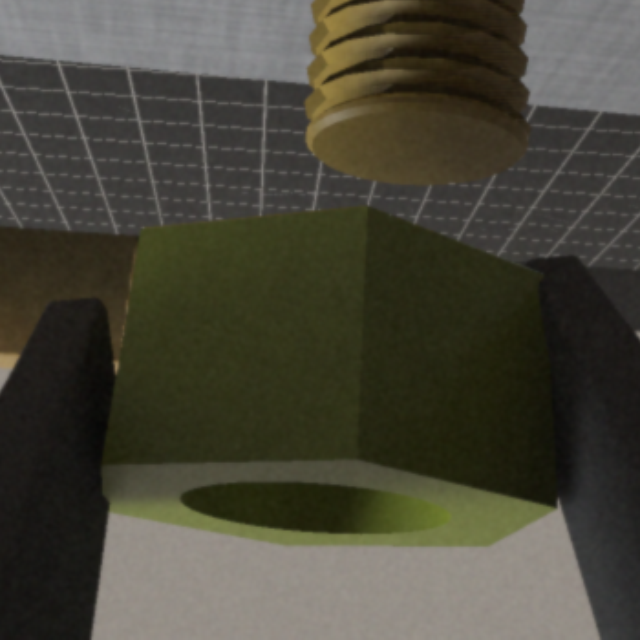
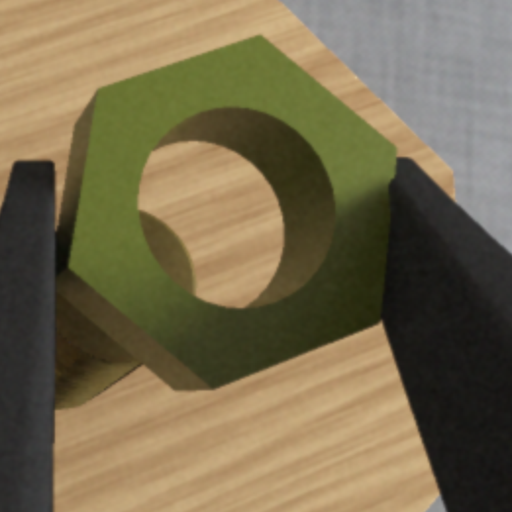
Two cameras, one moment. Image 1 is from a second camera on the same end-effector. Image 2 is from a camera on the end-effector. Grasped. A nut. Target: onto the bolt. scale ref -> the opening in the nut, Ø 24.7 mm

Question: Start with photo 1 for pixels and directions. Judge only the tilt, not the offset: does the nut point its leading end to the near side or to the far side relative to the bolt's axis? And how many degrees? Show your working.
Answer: If it were straight, the nut would be seen about 76° from end-on
It's seen about 71° from end-on
Its tail end leans 76 - 71 = 5° to the near side, so its leading end points to the far side
So: 5° to the far side
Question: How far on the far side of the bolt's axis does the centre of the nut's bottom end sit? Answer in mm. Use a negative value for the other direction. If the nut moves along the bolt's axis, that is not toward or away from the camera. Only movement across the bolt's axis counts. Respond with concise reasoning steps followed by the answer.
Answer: Photo 1: leading end at (328, 288), bolt at (416, 150)
Photo 2: leading end at (197, 228), bolt at (120, 281)
Let g be the gap along the axis, d the offset away from photo 1's camera, and s the offset to the right in photo 1
s ≈ -8.5 mm
In photo 1 it looks 14.0 mm out along the axis: 0.94 g + 0.35 d + 0.01 s = 14.0
In photo 2 it looks 3.0 mm across the axis (right is positive): -0.68 d - 0.73 s = 3.0
Solving: g = 13.2 mm, d = 4.7 mm
So: 4.7
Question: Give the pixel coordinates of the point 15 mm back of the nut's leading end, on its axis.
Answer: (318, 446)
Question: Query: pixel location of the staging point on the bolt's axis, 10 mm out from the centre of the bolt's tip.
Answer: (415, 247)
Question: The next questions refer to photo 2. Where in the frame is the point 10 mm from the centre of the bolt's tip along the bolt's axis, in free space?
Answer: (133, 267)
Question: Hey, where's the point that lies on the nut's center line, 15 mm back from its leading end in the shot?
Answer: (226, 212)
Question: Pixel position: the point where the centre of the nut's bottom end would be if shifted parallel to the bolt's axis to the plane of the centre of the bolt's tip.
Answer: (176, 249)
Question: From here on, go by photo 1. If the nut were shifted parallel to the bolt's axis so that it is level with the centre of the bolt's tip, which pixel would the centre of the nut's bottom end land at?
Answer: (334, 163)
